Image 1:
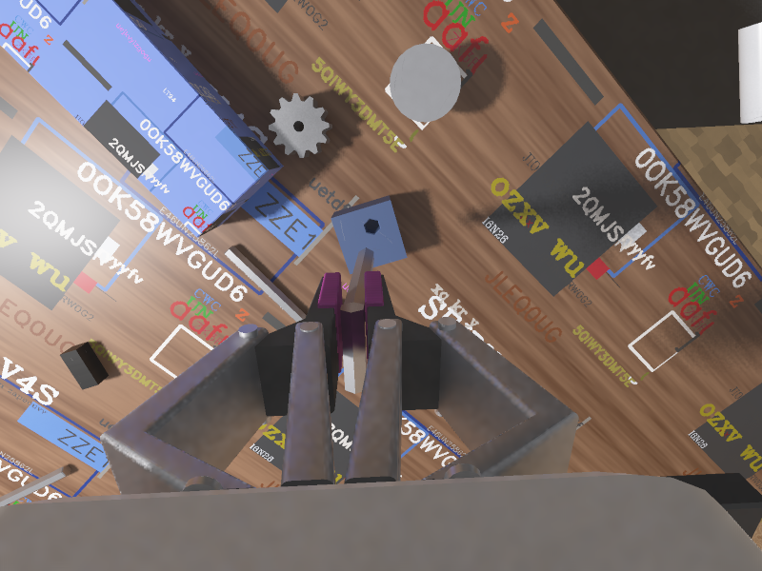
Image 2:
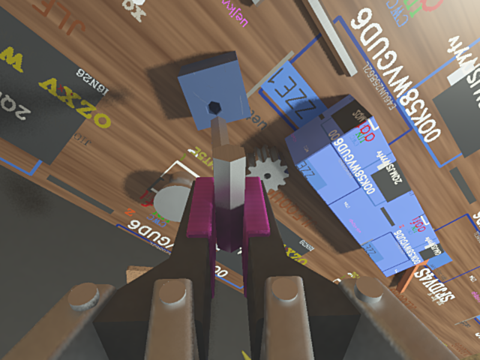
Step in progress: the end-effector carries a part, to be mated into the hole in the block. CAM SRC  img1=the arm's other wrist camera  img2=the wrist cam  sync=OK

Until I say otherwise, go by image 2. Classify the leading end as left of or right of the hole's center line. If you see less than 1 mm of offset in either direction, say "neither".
Right

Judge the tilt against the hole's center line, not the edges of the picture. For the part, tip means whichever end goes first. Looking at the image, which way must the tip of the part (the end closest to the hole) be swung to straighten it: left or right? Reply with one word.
right

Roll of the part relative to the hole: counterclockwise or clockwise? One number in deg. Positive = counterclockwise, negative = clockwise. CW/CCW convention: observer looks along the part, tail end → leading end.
-15

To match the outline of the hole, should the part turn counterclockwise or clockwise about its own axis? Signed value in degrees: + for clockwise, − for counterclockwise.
-15

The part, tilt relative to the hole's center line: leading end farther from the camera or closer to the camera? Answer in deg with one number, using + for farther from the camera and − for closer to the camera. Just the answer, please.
+1

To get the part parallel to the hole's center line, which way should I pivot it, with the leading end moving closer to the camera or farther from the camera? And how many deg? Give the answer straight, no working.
Closer, 1°

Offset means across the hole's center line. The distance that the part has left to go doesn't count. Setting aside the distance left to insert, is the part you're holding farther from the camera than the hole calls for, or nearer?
Nearer

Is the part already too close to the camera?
Yes
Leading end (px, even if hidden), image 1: (366, 255)
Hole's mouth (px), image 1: (372, 226)
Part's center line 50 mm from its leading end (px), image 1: (358, 292)
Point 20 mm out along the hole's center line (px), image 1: (372, 233)
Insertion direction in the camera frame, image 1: [-0.02, -0.33, 0.95]
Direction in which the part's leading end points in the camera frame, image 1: [0.03, -0.35, 0.94]
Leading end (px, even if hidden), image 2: (218, 123)
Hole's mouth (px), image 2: (213, 108)
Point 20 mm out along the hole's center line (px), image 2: (213, 122)
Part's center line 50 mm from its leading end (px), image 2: (224, 182)
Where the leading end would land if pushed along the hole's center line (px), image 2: (218, 96)
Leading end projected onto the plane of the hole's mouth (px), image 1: (367, 239)
